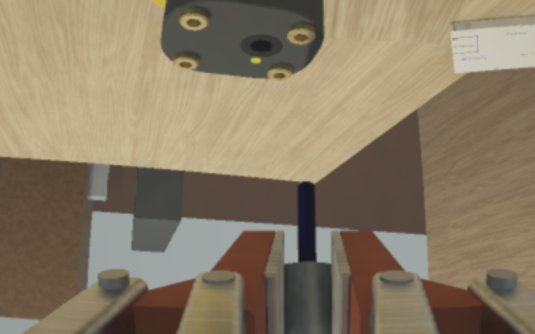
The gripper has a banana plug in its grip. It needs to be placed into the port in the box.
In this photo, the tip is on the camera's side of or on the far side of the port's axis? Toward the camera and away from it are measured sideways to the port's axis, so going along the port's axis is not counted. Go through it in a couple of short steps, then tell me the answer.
Tip at (306, 182), port at (261, 46)
Gap along the axis ≈ 20.6 mm
Pushed straight in, it lands at (305, 98)
Its miss has a component of 51.4 px away from the camera
Scale that way ≈ 2.29 px/mm
Offset = 51.4 / 2.29 = 22.4 mm
Final answer: far side
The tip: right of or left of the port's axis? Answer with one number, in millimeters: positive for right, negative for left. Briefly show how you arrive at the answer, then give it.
Tip at (306, 182), port at (261, 46)
Gap along the axis ≈ 20.6 mm
Pushed straight in, it lands at (305, 98)
Its miss has a component of 44.4 px right
Scale that way ≈ 4.76 px/mm
Offset = 44.4 / 4.76 = 9.3 mm
Final answer: 9.3
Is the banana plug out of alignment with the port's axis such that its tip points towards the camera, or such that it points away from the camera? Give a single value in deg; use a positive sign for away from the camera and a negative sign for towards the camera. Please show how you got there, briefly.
If it were straight, the banana plug would be seen about 73° from end-on
It's seen about 73° from end-on
Its rear end leans 73 - 73 = 0°
Final answer: 0
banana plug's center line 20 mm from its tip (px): (307, 274)
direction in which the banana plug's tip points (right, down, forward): [-0.01, -0.98, 0.20]
